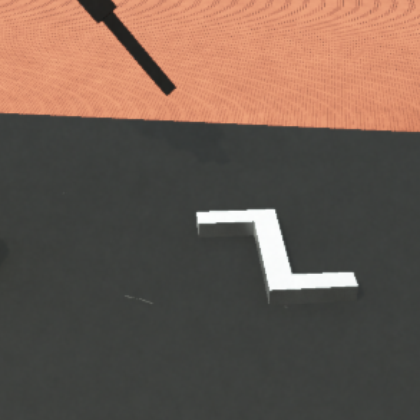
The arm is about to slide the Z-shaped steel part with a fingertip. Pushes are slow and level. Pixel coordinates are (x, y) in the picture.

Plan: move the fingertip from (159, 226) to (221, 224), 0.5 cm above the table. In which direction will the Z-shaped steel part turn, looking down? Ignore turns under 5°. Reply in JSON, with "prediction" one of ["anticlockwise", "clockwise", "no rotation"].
{"prediction": "clockwise"}

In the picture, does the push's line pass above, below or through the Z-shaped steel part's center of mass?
Above it

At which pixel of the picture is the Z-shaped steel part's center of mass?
(272, 253)

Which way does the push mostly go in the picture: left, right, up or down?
right
